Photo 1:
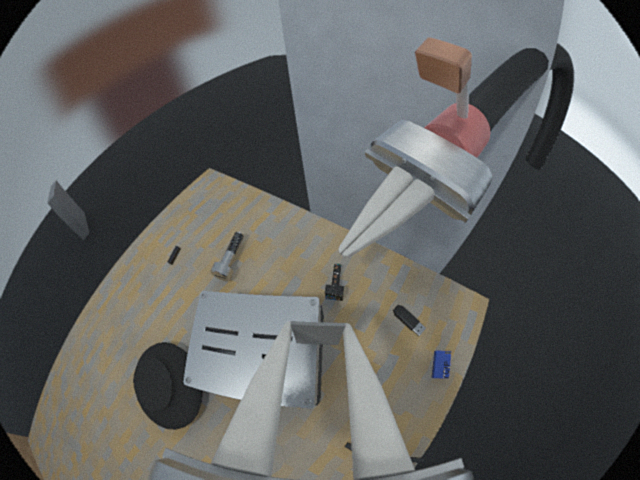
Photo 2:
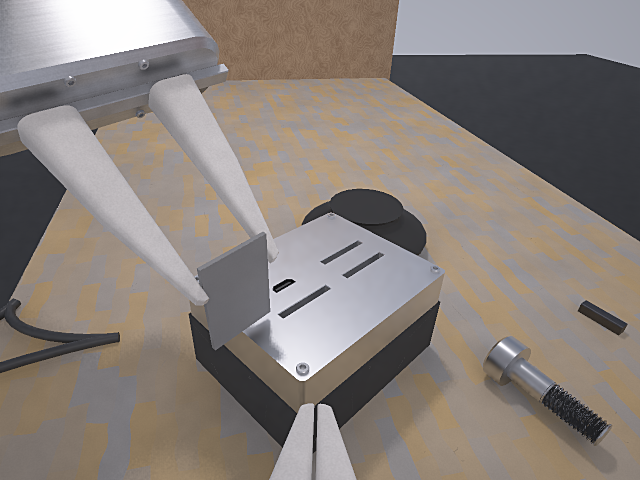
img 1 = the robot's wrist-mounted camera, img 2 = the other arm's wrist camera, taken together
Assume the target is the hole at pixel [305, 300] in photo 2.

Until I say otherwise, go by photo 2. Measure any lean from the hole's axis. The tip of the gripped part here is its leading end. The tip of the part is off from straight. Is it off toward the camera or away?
away
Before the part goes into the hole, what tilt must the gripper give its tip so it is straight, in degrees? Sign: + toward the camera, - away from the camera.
+7°
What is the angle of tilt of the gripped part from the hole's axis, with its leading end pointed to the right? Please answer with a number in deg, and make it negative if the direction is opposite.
1
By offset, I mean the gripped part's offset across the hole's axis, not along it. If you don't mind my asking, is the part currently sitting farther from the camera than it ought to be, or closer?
closer
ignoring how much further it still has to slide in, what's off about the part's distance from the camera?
it's too close
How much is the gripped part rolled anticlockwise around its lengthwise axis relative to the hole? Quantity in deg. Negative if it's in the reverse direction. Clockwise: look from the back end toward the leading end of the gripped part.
1
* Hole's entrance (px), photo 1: (271, 337)
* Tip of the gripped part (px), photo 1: (317, 343)
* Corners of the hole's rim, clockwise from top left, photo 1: (252, 333), (292, 336), (292, 340), (252, 337)
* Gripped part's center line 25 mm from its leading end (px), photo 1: (317, 335)
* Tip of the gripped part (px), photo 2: (242, 329)
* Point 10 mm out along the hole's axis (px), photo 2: (305, 286)
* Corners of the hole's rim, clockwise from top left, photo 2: (277, 314), (325, 284), (330, 288), (283, 318)
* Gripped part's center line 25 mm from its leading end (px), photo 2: (238, 295)
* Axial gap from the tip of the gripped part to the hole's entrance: 2.8 mm
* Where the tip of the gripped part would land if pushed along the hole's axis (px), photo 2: (242, 333)
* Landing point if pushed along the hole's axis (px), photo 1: (317, 343)
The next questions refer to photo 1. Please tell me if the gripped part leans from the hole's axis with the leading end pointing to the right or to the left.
Left
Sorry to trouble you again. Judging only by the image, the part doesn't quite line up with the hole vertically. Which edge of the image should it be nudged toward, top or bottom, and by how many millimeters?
Top, 5.1 mm
